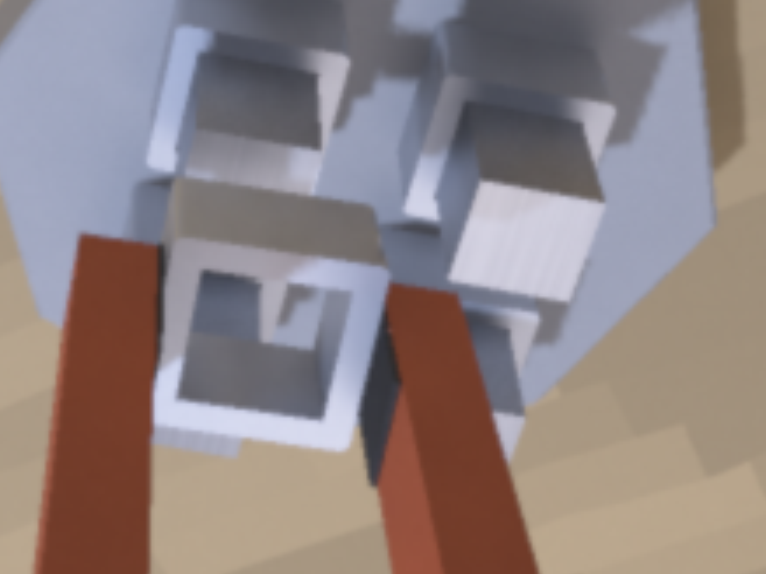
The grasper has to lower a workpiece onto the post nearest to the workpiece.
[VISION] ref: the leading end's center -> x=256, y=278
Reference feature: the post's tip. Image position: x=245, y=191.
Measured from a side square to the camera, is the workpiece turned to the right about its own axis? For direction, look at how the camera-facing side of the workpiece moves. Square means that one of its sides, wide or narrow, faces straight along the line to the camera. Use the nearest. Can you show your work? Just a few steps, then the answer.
Across its leading end, its midline runs from x=156, y=263 to x=356, y=293
Square to the camera, that would run from x=155, y=287 to x=357, y=269
So it's rolled about 16° to the right
So: yes
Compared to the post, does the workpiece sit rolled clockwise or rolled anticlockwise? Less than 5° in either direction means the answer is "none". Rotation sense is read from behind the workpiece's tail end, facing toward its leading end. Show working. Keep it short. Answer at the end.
Across its leading end, its midline runs from x=156, y=263 to x=356, y=293
Matched to the post, that would run from x=157, y=261 to x=355, y=294
So it's rolled about 1° anticlockwise
So: none
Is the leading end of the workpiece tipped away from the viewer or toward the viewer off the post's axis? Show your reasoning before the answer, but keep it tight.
Leading end at x=256, y=278
10 mm back along its center line: x=261, y=327
If it were straight, that would be at x=256, y=338
The difference has a component of 10.3 px toward the viewer
At about 7.17 px/mm, that's 10.3 / 7.17 = 1.4 mm
Its tail end leans asin(1.4 / 10) = 8° that way, so its leading end points away from the viewer
So: away
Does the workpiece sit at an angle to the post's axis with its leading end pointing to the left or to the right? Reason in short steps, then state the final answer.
Leading end at x=256, y=278
10 mm back along its center line: x=261, y=327
If it were straight, that would be at x=256, y=338
The difference has a component of 4.5 px to the right
At about 9.22 px/mm, that's 4.5 / 9.22 = 0.5 mm
Its tail end leans asin(0.5 / 10) = 3° that way, so its leading end points to the left
So: left
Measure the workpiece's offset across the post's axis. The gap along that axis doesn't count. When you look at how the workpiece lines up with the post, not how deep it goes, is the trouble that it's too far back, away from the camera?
No
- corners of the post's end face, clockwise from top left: x=195, y=128, x=322, y=151, x=294, y=252, x=171, y=230
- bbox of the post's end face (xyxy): [171, 128, 322, 252]
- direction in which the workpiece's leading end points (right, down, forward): [0.00, -0.31, 0.95]
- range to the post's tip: 22.7 cm
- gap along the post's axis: 19.4 mm
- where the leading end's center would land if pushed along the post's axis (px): x=256, y=176
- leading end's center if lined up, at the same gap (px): x=245, y=294
